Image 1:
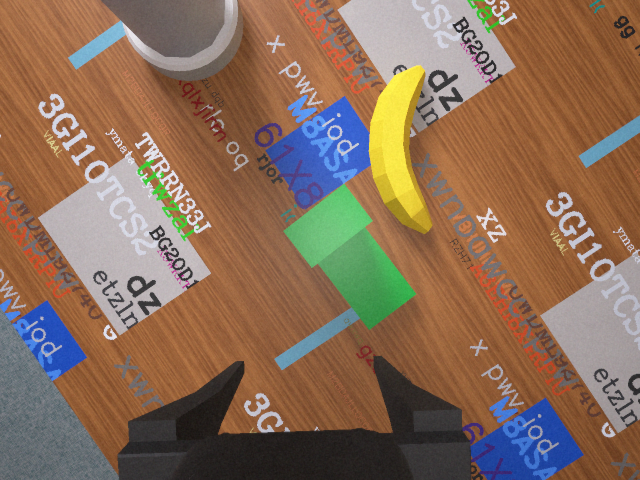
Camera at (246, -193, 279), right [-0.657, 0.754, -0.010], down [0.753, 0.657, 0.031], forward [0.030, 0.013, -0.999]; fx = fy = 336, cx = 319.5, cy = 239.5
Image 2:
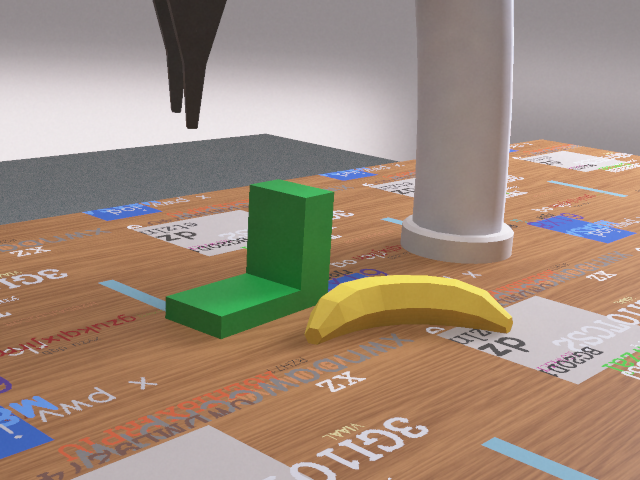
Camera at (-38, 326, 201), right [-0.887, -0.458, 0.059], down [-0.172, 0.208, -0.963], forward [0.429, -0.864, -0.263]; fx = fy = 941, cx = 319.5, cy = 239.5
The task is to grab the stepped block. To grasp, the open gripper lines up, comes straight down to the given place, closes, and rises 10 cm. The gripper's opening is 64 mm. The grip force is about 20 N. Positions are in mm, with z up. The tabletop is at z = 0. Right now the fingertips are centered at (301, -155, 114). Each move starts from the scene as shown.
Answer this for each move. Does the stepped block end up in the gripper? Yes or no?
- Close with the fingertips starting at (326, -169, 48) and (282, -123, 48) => No
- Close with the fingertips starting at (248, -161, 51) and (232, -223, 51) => Yes
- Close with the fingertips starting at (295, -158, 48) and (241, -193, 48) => No
